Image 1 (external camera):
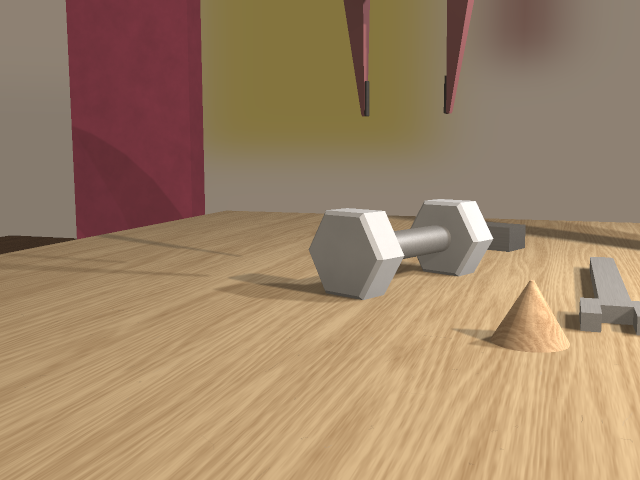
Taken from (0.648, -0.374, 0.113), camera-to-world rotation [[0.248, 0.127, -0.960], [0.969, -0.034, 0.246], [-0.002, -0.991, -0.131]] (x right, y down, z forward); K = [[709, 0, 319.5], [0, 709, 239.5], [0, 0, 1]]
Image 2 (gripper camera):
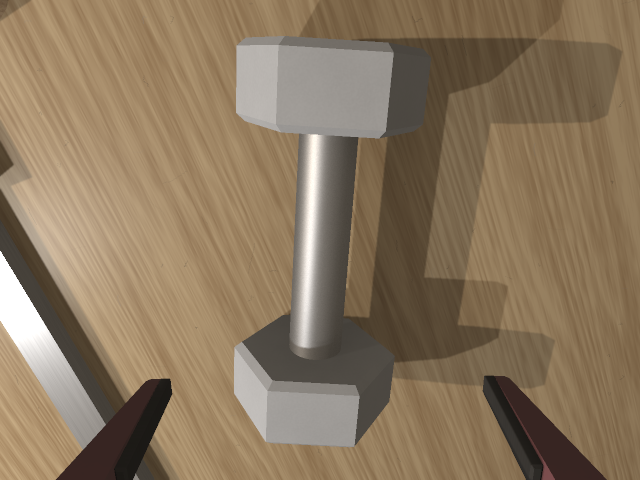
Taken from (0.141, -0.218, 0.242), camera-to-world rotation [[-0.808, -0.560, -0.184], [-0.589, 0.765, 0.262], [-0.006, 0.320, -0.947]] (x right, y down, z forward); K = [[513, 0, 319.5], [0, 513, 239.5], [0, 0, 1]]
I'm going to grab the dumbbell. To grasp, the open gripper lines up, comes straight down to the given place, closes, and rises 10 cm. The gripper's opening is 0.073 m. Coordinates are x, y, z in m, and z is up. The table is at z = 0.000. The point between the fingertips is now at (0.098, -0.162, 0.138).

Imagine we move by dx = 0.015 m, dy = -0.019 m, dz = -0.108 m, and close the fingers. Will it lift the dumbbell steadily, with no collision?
No.

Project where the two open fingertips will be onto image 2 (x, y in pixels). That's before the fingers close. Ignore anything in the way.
(237, 184) and (411, 182)
